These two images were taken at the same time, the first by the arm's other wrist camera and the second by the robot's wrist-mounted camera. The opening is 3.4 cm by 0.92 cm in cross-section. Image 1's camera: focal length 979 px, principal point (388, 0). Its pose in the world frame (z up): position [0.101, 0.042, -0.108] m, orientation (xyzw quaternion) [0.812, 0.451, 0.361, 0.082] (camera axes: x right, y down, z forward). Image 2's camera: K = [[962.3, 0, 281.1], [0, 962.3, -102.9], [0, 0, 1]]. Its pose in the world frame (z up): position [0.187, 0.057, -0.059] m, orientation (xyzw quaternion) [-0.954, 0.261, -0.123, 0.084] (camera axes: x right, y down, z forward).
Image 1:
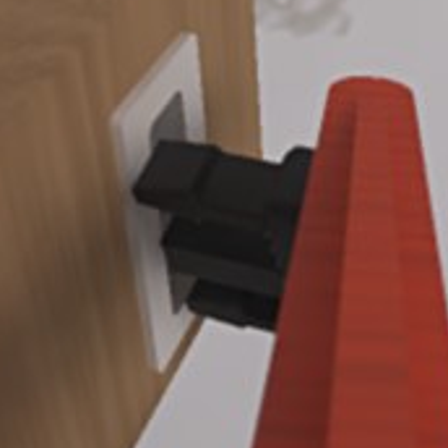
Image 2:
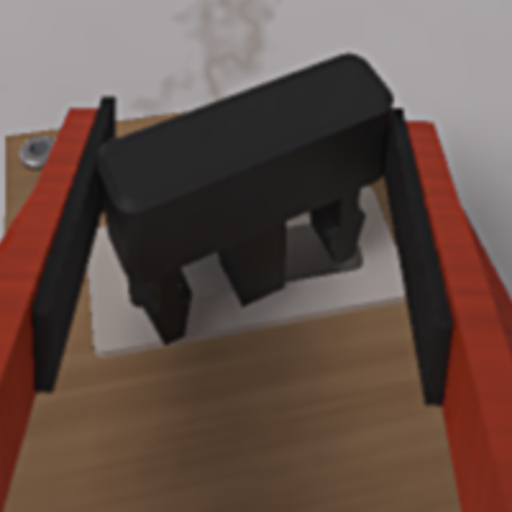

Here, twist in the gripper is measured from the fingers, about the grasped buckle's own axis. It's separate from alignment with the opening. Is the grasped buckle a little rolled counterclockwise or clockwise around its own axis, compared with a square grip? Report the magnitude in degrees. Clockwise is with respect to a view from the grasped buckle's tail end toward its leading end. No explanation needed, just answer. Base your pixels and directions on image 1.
28° counterclockwise
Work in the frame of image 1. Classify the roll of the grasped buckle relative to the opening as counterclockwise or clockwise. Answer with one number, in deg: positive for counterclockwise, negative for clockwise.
14
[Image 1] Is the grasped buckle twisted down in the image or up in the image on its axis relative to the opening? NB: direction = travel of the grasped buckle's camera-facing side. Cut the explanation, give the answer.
Down
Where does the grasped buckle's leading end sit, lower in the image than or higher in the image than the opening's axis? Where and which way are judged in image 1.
Lower
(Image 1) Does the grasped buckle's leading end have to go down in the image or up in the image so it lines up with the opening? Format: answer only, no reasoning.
Up
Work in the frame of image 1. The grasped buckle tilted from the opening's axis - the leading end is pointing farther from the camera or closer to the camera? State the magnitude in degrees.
3° farther
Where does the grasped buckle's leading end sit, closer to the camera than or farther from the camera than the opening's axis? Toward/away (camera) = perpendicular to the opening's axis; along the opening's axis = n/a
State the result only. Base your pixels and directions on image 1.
Closer
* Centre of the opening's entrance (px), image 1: (177, 208)
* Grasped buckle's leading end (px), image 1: (176, 230)
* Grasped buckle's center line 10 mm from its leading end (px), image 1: (246, 246)
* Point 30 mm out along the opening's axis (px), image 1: (393, 257)
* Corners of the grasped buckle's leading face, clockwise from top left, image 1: (160, 136), (214, 264), (190, 314), (130, 190)
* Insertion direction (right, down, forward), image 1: [-0.96, -0.16, 0.22]
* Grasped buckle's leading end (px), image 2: (251, 276)
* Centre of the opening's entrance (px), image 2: (245, 261)
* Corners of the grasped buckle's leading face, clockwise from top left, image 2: (142, 297), (328, 214), (356, 256), (164, 347)
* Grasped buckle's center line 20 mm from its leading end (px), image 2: (250, 187)
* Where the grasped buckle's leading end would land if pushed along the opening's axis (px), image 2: (251, 283)
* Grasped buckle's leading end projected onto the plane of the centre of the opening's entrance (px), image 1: (164, 228)
